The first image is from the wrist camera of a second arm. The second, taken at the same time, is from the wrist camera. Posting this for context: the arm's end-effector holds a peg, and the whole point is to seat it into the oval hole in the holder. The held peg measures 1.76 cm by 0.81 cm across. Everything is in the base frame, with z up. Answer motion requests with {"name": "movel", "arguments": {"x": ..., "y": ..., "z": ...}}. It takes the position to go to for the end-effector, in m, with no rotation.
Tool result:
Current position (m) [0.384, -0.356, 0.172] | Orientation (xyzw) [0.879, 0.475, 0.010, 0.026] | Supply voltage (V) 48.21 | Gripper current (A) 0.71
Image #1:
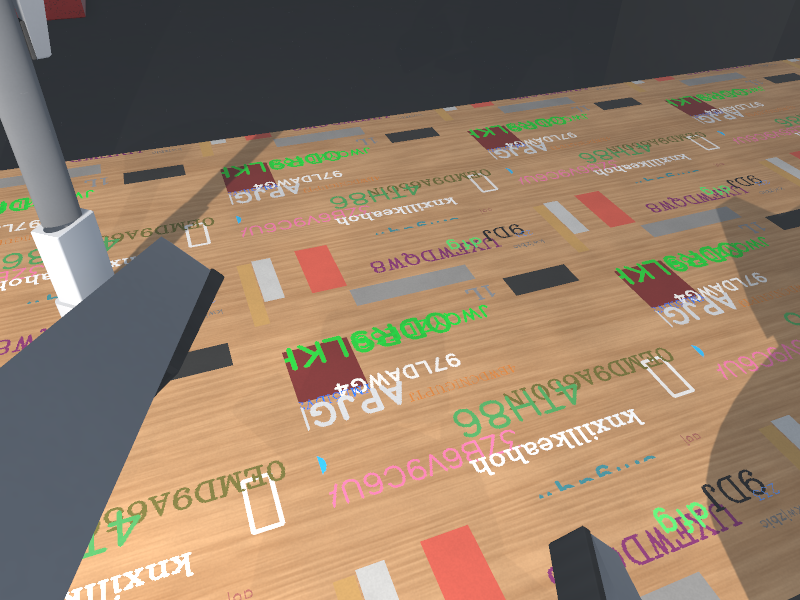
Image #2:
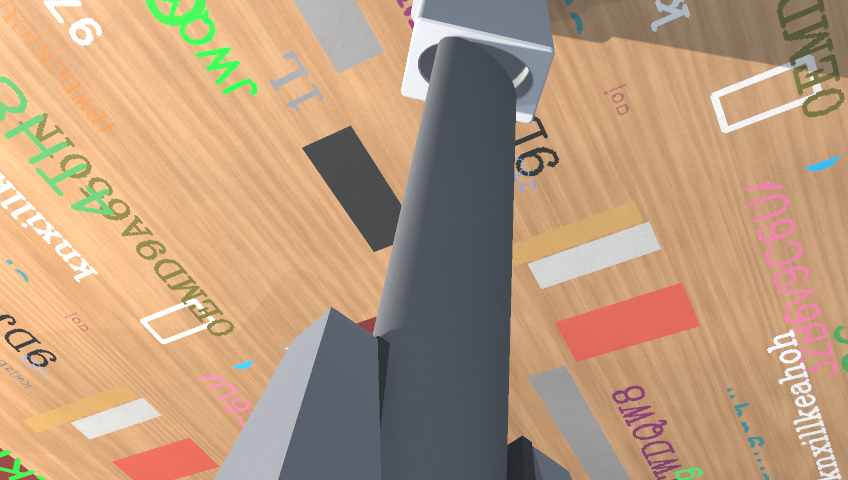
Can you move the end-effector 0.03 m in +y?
{"name": "movel", "arguments": {"x": 0.384, "y": -0.326, "z": 0.172}}
